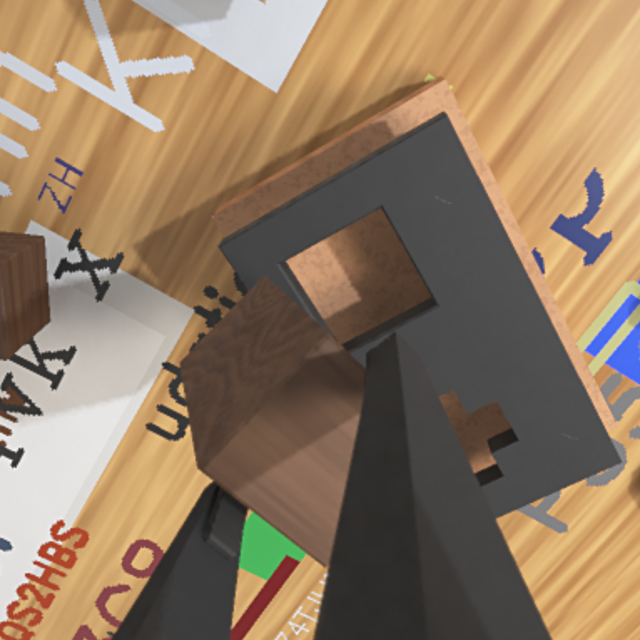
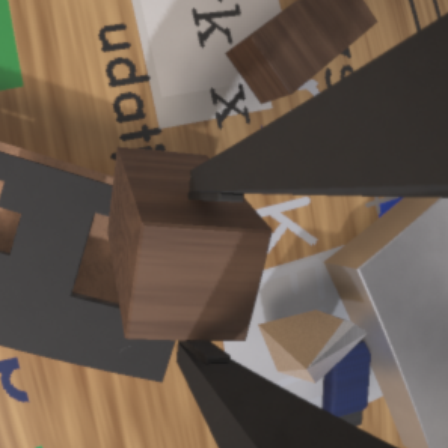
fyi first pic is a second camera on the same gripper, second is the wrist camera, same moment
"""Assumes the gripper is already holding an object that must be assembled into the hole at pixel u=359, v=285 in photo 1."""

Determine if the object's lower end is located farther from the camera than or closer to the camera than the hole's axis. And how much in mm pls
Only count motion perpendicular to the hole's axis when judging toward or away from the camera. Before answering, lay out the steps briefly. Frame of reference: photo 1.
Photo 1: tip at x=265, y=356, hole at x=359, y=285
Photo 2: tip at x=156, y=193, hole at x=124, y=265
Let g be the gap along the axis, d the offset away from photo 1's camera, and s the offset to the right in photo 1
s ≈ -17.6 mm
In photo 1 it looks 16.4 mm out along the axis: 0.33 g + 0.93 d + 0.16 s = 16.4
In photo 2 it looks -3.7 mm out along the axis: 0.25 g - 0.89 d - 0.39 s = -3.7
Solving: g = 13.8 mm, d = 15.8 mm
Final answer: farther, 15.8 mm

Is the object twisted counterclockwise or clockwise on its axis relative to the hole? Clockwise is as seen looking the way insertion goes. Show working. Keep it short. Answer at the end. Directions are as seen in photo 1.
Across its tip, its midline runs from x=225, y=397 to x=304, y=316
Matched to the hole, that would run from x=217, y=389 to x=311, y=325
So it's rolled about 13° counterclockwise
Final answer: counterclockwise

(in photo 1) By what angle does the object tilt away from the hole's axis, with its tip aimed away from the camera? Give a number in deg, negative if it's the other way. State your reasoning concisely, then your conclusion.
Tip at x=265, y=356
50 mm back along its center line: x=317, y=440
If it were straight, that would be at x=219, y=496
The difference has a component of 60.3 px closer to the camera
At about 5.52 px/mm, that's 60.3 / 5.52 = 10.9 mm
Its tail end leans asin(10.9 / 50) = 13° that way, so its tip points farther from the camera
Final answer: 13

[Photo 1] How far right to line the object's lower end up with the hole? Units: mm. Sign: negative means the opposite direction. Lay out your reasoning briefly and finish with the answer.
Tip at x=265, y=356, hole at x=359, y=285
Gap along the axis ≈ 13.6 mm
Pushed straight in, it lands at x=273, y=332
Its miss has a component of 75.3 px left
Scale that way ≈ 4.29 px/mm
Offset = 75.3 / 4.29 = 17.6 mm
Final answer: 17.6

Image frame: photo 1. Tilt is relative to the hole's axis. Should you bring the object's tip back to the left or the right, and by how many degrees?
The right, 15°

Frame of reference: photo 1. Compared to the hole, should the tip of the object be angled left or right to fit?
Right.

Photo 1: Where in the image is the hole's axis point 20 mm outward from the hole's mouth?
x=357, y=318

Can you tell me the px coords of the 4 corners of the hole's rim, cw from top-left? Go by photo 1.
x=279, y=265, x=381, y=208, x=436, y=305, x=338, y=356

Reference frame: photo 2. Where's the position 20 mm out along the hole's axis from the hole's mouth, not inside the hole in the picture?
x=139, y=275

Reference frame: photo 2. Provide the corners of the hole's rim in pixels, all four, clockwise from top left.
x=95, y=213, x=175, y=235, x=151, y=314, x=71, y=295

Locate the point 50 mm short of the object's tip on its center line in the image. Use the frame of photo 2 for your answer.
x=192, y=273

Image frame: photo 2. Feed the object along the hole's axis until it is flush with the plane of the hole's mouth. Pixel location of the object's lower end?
x=144, y=192
